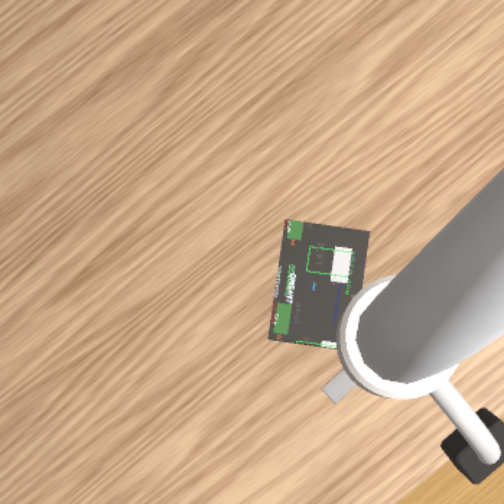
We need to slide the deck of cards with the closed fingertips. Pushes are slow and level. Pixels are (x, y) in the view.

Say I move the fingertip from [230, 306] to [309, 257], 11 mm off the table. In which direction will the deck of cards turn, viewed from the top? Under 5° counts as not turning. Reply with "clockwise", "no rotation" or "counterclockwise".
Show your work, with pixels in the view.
In the view, it goes mostly right.
The center of mass is at [318, 285].
The push's line passes above the center of mass.
Pushing right, above the center of mass, turns it clockwise.
Answer: clockwise
